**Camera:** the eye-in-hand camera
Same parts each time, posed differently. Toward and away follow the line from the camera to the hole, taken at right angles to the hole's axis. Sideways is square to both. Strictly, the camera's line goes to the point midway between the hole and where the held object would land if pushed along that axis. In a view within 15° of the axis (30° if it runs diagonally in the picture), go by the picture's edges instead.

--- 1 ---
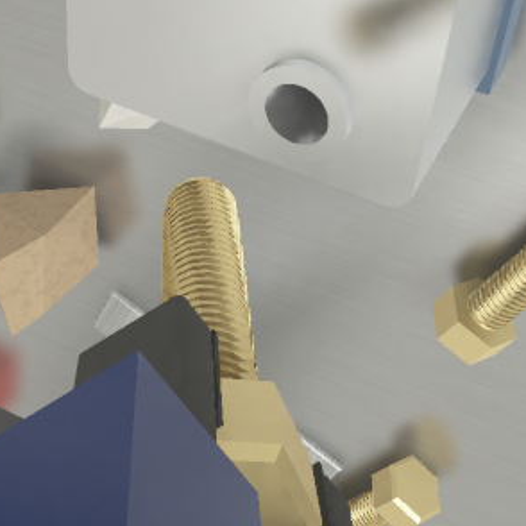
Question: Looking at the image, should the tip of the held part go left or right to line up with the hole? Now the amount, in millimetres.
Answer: Right, 1.9 mm
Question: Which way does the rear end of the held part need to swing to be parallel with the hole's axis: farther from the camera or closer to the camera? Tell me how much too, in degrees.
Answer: Farther, 28°
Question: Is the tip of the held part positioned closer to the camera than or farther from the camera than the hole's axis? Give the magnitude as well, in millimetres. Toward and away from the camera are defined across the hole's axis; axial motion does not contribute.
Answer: Farther, 2.8 mm
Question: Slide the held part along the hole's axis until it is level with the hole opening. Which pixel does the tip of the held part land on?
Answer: [281, 116]
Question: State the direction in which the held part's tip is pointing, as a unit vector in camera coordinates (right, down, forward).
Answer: [-0.08, -0.35, 0.93]

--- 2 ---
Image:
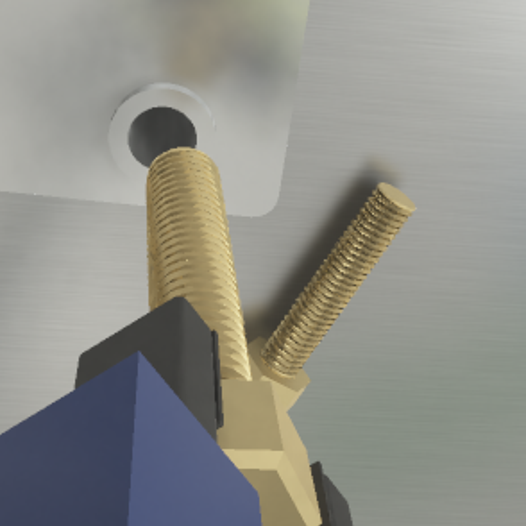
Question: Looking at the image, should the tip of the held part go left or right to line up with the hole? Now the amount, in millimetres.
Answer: Left, 4.1 mm
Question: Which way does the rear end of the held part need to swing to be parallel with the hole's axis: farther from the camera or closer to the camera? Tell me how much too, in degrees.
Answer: Closer, 6°
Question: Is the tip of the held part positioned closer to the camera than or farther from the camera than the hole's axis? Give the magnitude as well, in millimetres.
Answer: Closer, 4.0 mm
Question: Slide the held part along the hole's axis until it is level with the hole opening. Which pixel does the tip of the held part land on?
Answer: [186, 120]
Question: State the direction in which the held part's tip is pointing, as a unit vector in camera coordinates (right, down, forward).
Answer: [-0.12, -0.43, 0.90]

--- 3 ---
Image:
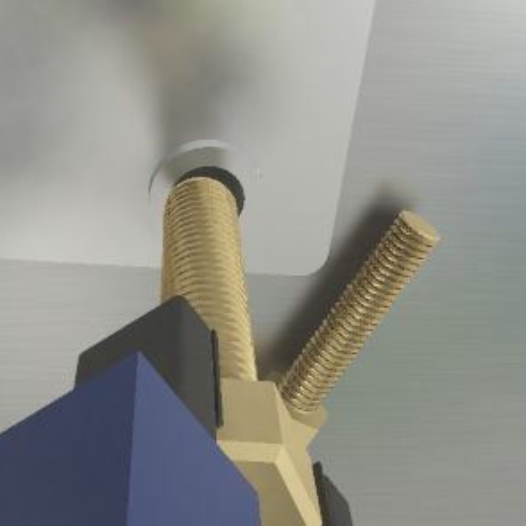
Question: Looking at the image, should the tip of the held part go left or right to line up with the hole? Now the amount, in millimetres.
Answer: Right, 1.4 mm
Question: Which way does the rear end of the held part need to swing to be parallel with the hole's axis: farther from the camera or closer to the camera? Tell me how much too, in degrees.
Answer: Farther, 1°
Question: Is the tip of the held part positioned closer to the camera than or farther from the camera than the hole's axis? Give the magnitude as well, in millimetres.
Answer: Closer, 2.8 mm
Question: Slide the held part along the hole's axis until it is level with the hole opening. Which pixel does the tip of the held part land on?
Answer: [196, 187]
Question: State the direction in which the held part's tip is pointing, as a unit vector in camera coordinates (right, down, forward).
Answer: [-0.08, -0.35, 0.93]

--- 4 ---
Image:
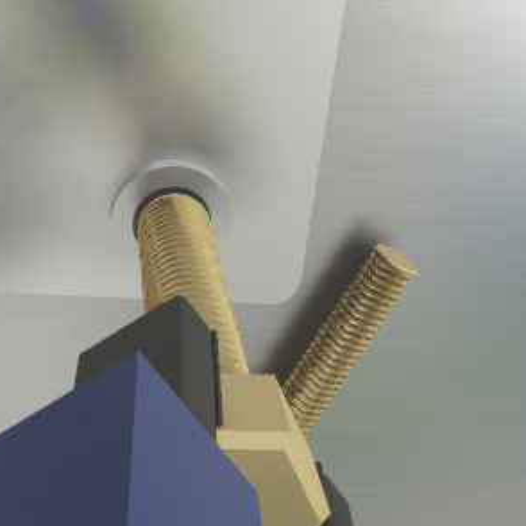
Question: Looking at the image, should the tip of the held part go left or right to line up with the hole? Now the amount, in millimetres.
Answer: Left, 0.2 mm
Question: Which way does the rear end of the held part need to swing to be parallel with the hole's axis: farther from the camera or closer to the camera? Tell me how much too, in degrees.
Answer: 0°
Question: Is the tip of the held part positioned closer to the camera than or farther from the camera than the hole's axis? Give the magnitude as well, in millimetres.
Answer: Farther, 0.4 mm
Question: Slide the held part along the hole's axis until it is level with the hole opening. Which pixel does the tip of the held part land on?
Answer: [173, 225]
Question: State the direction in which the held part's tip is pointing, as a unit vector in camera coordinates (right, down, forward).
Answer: [-0.16, -0.30, 0.94]

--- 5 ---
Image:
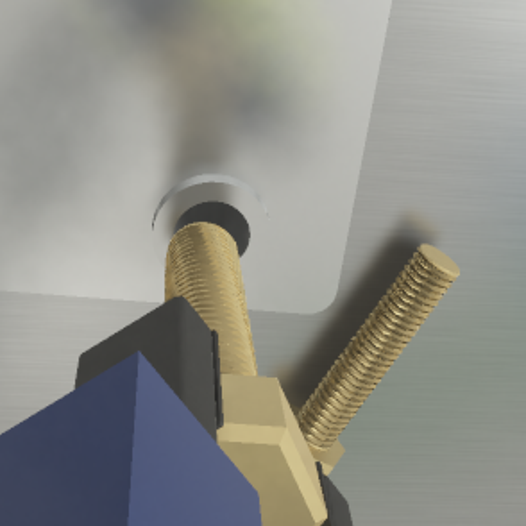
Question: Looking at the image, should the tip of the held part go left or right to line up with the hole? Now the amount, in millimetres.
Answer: Right, 1.9 mm
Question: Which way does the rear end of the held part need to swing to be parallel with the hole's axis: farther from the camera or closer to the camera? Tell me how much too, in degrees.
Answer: Farther, 8°
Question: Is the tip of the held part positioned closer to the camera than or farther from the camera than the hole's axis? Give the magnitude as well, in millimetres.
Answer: Farther, 1.4 mm
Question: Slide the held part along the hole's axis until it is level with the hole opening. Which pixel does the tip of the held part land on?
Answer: [201, 244]
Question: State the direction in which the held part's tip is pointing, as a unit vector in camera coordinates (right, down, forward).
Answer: [-0.09, -0.22, 0.97]

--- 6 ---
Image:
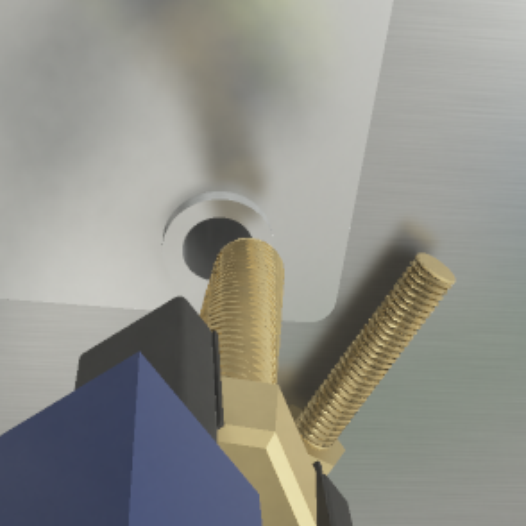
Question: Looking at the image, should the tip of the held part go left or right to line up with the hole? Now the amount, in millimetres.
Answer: Left, 4.8 mm
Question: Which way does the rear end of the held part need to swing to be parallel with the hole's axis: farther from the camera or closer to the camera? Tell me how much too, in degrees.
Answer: Farther, 11°
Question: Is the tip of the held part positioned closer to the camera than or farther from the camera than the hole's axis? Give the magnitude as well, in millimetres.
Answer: Closer, 2.5 mm
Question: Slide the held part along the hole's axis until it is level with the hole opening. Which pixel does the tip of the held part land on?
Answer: [244, 234]
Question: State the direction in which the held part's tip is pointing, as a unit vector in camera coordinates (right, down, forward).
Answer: [0.04, -0.18, 0.98]

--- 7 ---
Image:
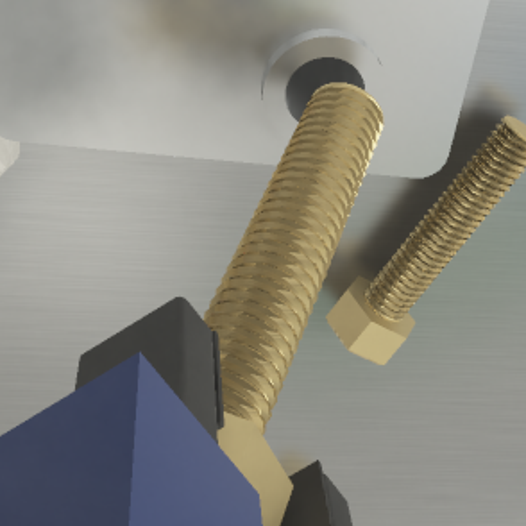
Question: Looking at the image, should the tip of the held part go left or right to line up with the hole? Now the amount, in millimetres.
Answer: Left, 2.3 mm
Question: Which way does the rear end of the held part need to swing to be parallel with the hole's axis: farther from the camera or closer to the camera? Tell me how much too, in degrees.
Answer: Closer, 7°
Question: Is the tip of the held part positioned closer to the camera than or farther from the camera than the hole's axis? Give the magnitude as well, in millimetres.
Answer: Closer, 0.7 mm
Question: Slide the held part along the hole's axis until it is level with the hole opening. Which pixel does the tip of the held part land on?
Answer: [337, 86]
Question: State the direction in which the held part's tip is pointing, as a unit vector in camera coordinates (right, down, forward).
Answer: [0.33, -0.62, 0.71]

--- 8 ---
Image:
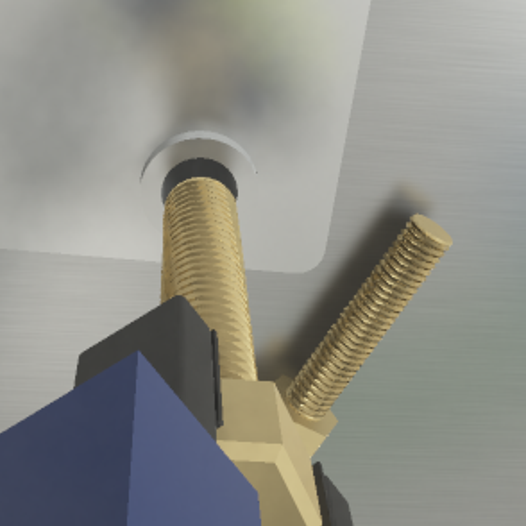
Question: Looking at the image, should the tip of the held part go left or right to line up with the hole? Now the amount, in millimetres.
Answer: 0.0 mm
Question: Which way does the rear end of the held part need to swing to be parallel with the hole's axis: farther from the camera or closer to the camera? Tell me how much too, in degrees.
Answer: 0°
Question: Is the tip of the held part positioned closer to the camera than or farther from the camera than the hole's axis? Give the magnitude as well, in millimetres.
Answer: 0.0 mm
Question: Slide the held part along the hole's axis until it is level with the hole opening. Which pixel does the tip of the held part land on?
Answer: [199, 192]
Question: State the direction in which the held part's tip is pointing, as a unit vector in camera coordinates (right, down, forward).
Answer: [-0.08, -0.35, 0.93]
